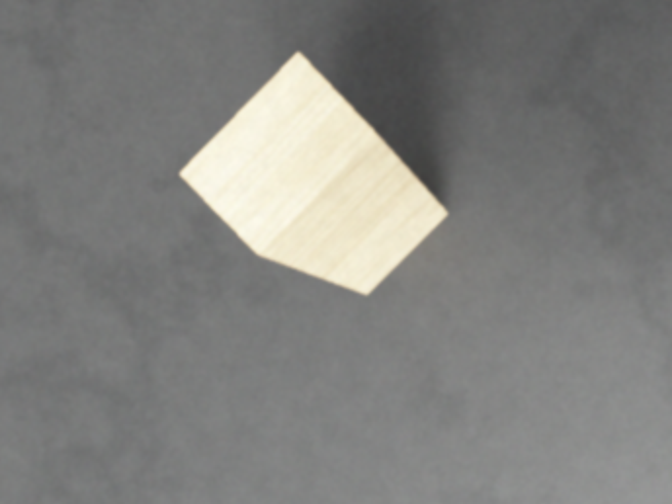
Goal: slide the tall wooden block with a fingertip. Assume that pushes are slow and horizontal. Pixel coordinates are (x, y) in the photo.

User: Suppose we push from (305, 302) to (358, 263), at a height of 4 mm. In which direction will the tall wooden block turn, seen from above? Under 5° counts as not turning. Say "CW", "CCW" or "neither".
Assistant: CCW
